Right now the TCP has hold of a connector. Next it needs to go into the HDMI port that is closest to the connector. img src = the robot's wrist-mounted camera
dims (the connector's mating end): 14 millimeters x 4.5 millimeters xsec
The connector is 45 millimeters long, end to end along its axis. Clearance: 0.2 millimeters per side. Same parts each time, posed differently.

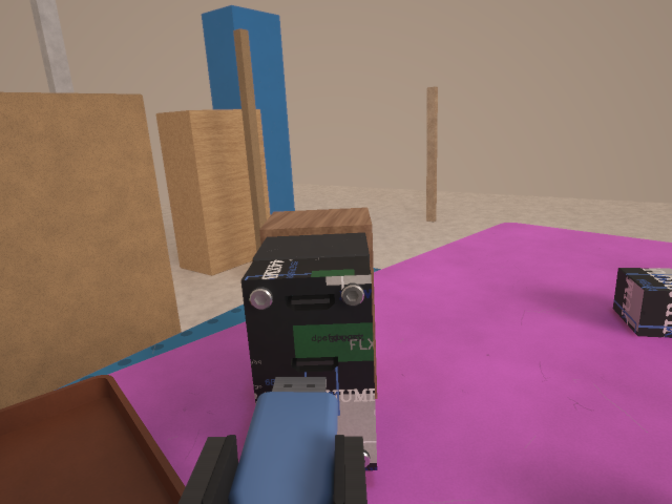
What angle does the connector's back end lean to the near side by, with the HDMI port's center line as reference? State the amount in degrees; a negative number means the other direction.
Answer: -3
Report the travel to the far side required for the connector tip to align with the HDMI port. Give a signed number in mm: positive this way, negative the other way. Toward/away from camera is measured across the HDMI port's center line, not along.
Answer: 0
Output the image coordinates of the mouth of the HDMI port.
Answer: [314, 364]
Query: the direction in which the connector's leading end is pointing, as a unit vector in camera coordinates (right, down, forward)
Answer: [0.03, -0.33, 0.94]

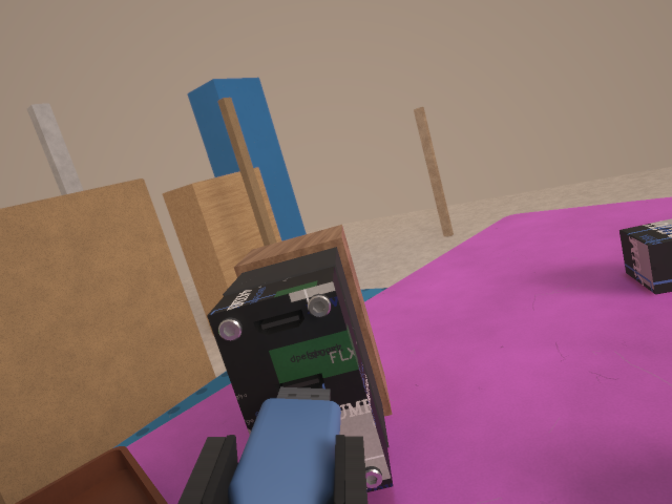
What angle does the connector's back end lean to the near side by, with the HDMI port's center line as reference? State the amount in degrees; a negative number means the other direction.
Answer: -1
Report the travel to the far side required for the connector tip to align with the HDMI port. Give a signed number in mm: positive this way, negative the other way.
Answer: 1
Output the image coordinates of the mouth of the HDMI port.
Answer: [300, 386]
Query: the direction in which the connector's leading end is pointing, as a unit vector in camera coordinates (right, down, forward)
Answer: [0.06, -0.21, 0.98]

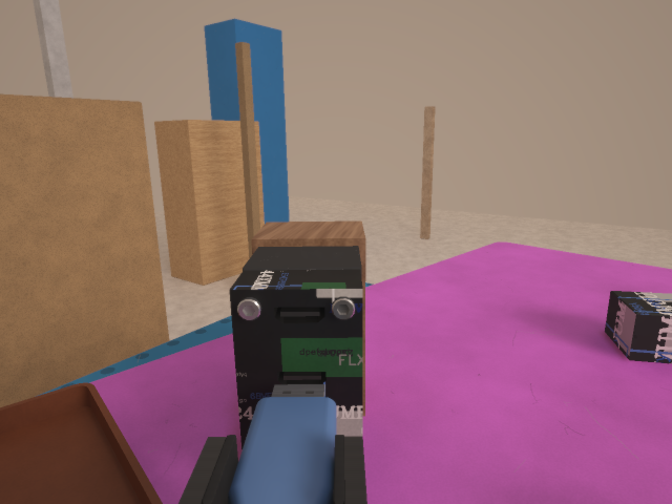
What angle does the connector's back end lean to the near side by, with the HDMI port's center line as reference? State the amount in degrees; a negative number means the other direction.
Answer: 0
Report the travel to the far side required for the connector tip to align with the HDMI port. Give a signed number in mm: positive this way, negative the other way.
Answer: 0
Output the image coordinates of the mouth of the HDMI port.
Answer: [301, 379]
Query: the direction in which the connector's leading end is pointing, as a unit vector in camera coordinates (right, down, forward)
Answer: [0.01, -0.25, 0.97]

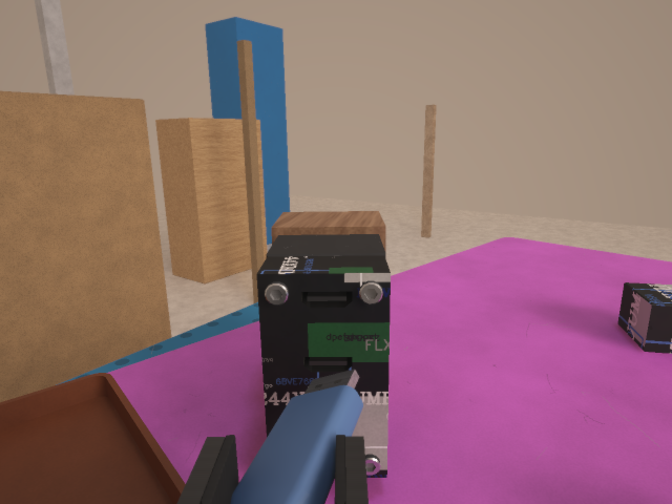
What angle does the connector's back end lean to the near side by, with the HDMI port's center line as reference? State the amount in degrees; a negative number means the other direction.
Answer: -10
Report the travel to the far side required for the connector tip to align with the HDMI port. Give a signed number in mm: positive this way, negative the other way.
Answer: 0
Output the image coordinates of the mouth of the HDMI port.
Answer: [328, 364]
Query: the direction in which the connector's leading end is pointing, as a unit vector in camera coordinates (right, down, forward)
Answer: [0.32, -0.39, 0.86]

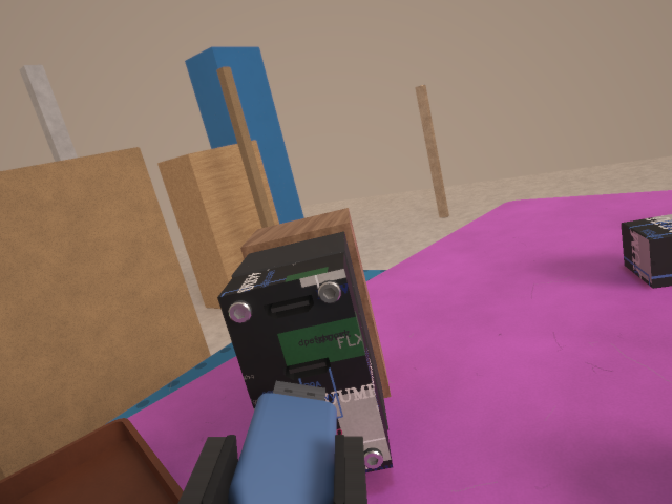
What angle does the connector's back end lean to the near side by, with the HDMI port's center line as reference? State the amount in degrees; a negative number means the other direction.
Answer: 0
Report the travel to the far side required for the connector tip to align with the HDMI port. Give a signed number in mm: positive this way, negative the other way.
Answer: -2
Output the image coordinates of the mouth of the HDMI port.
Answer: [307, 369]
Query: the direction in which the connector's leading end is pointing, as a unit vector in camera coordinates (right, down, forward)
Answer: [0.01, -0.25, 0.97]

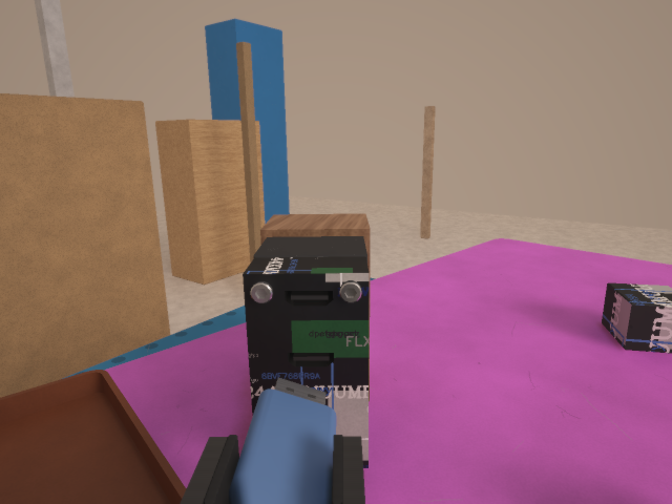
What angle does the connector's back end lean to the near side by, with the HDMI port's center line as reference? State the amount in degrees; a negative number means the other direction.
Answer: 0
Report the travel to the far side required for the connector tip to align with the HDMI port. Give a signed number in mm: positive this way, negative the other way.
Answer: -2
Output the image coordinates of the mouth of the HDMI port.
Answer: [311, 359]
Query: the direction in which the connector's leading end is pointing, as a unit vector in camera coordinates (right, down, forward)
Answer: [0.01, -0.25, 0.97]

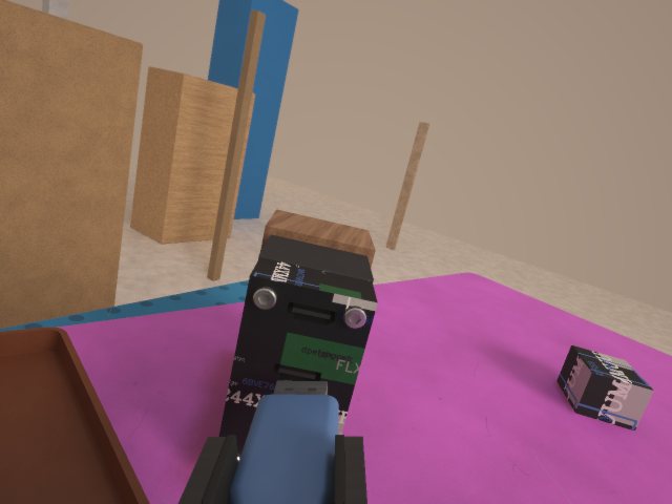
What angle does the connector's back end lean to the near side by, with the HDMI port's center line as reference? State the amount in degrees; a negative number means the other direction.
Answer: -2
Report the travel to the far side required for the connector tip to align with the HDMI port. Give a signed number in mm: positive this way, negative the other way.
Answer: 2
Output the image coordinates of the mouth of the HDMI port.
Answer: [296, 375]
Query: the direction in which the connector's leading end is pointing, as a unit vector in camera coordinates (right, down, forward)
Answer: [0.04, -0.29, 0.96]

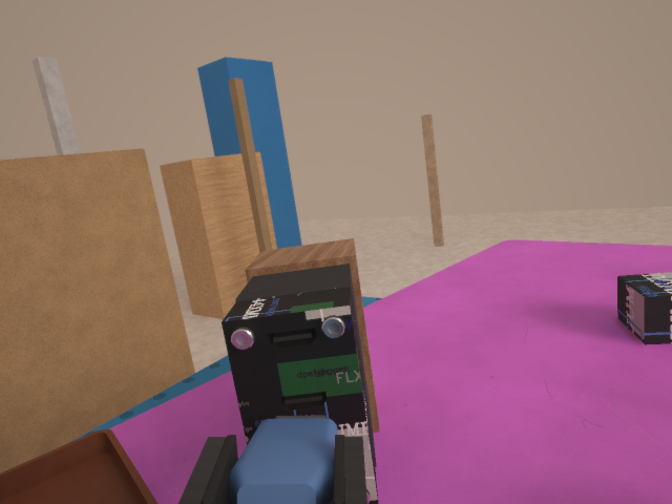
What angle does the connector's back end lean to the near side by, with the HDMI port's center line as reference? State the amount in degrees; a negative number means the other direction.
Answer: 16
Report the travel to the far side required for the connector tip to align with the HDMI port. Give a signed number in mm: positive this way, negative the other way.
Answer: -2
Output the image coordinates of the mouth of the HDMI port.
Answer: [303, 401]
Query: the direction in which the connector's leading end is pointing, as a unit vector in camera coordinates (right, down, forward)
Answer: [0.02, 0.07, 1.00]
